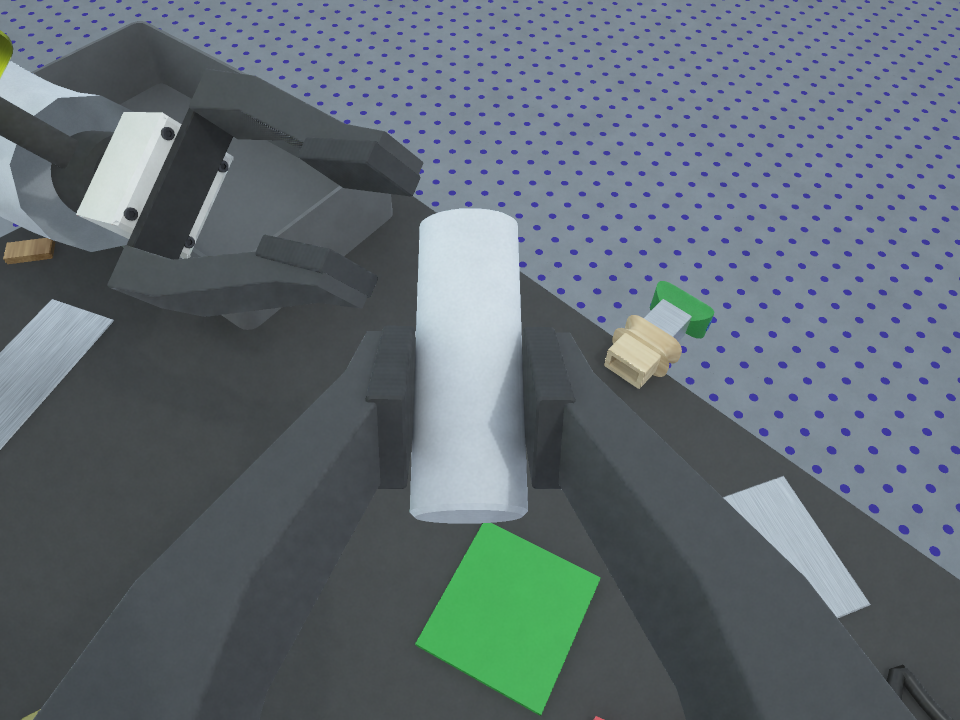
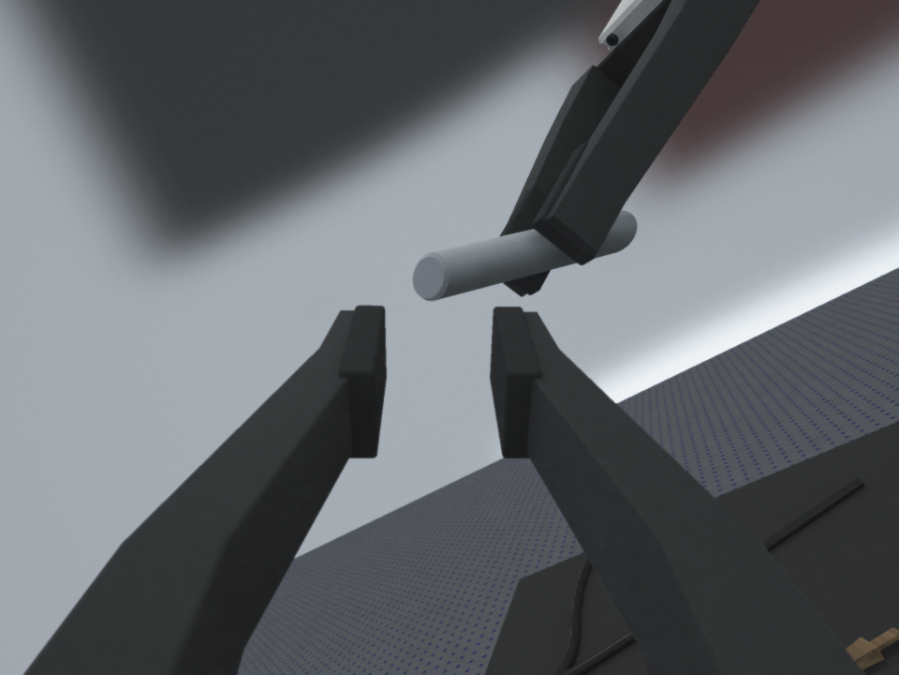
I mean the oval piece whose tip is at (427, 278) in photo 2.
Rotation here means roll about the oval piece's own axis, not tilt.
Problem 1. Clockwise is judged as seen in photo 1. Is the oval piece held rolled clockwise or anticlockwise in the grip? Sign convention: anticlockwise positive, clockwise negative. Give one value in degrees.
3
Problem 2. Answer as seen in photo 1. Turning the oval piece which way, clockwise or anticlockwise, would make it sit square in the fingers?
Clockwise
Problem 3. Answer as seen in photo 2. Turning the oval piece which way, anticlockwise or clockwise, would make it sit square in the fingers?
Anticlockwise
